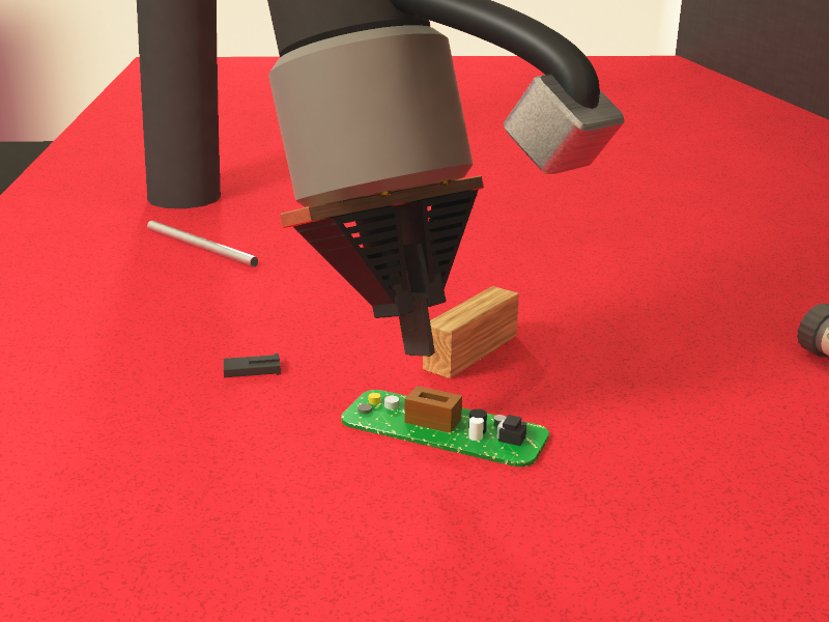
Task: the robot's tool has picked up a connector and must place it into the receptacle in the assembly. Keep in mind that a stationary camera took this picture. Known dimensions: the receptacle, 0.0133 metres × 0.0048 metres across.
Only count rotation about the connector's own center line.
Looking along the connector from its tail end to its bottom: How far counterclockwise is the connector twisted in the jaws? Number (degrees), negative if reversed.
17

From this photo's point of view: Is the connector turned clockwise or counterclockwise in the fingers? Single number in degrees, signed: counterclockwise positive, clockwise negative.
17
